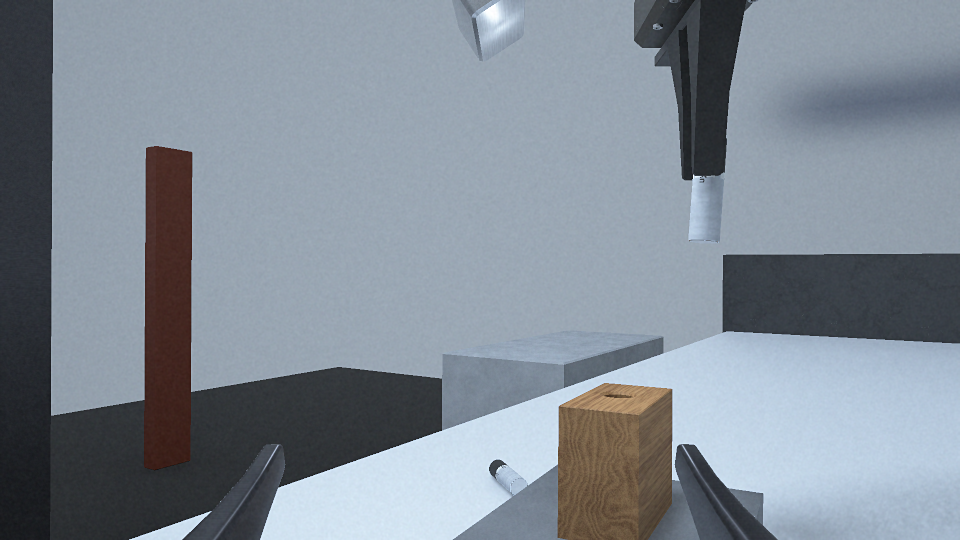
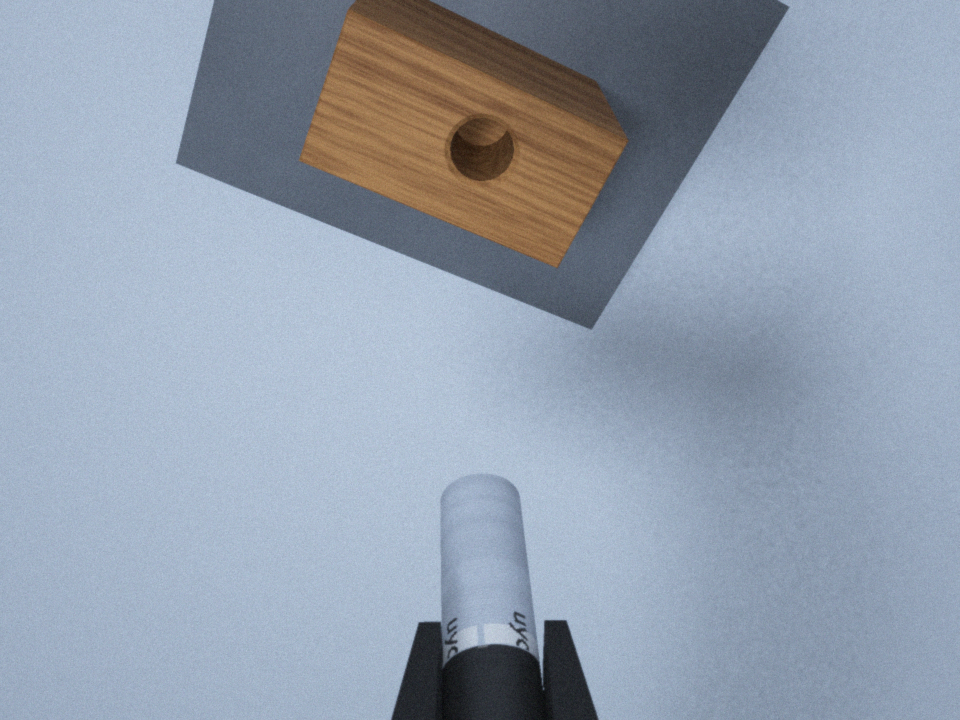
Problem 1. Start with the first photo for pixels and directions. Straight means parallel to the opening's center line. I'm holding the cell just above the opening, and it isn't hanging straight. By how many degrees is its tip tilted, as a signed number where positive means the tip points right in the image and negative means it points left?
-4°

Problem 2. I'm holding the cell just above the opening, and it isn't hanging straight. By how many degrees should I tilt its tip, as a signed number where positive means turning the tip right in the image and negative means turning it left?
4°

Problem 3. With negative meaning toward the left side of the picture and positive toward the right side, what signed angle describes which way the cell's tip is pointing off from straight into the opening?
-4°

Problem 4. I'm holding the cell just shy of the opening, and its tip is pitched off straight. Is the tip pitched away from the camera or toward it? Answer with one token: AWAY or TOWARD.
TOWARD

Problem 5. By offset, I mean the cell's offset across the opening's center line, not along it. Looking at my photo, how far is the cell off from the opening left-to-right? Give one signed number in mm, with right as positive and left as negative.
+39.0 mm
